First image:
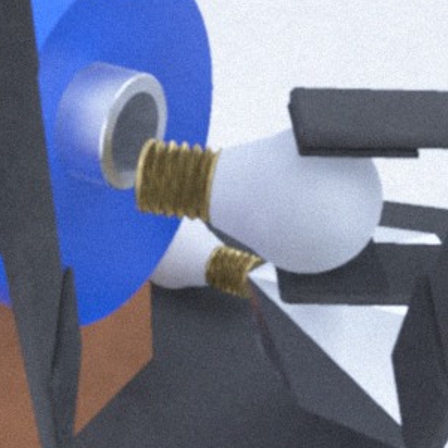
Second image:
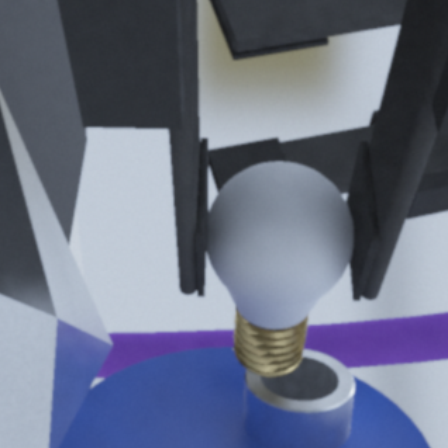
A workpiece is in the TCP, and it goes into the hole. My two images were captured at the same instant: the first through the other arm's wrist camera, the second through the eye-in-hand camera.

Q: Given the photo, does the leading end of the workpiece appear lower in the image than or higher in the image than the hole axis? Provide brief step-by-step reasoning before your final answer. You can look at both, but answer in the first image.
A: Leading end at (144, 175), hole at (135, 133)
Gap along the axis ≈ 4.8 mm
Pushed straight in, it lands at (127, 170)
Its miss has a component of 37.1 px down in the image
Scale that way ≈ 4.58 px/mm
Offset = 37.1 / 4.58 = 8.1 mm
=> lower
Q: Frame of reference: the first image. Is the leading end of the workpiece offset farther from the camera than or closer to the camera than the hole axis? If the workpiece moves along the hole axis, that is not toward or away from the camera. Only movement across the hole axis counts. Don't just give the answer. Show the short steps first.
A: The first image: leading end at (144, 175), hole at (135, 133)
The second image: leading end at (268, 351), hole at (299, 377)
Let g be the gap along the axis, d the offset away from the first image's camera, and s the offset downward in the first image
s ≈ 8.1 mm
In the first image it looks 4.5 mm out along the axis: 0.86 g + 0.52 d - 0.01 s = 4.5
In the second image it looks 5.4 mm out along the axis: 0.83 g - 0.51 d + 0.22 s = 5.4
Solving: g = 4.8 mm, d = 0.8 mm
=> farther
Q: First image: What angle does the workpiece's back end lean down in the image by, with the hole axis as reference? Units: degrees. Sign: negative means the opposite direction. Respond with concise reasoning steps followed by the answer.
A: Leading end at (144, 175)
50 mm back along its center line: (373, 209)
If it were straight, that would be at (354, 243)
The difference has a component of 37.4 px up in the image
At about 5.02 px/mm, that's 37.4 / 5.02 = 7.5 mm
Its back end leans asin(7.5 / 50) = 9° that way, so its leading end points down in the image
=> -9
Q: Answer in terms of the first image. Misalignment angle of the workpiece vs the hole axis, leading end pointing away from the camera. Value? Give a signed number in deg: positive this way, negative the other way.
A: -15
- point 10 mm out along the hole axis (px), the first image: (173, 145)
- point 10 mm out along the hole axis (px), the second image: (301, 340)
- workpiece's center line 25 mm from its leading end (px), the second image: (275, 274)
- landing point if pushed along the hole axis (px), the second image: (267, 368)
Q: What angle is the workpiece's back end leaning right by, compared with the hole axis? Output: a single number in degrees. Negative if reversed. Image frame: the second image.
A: +2
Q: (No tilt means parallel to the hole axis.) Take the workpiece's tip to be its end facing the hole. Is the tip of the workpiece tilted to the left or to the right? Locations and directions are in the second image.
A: The tip is tilted to the left.
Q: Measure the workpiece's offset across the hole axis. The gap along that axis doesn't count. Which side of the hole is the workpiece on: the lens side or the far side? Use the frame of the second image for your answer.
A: the far side
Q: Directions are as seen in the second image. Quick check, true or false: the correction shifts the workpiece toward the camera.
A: True
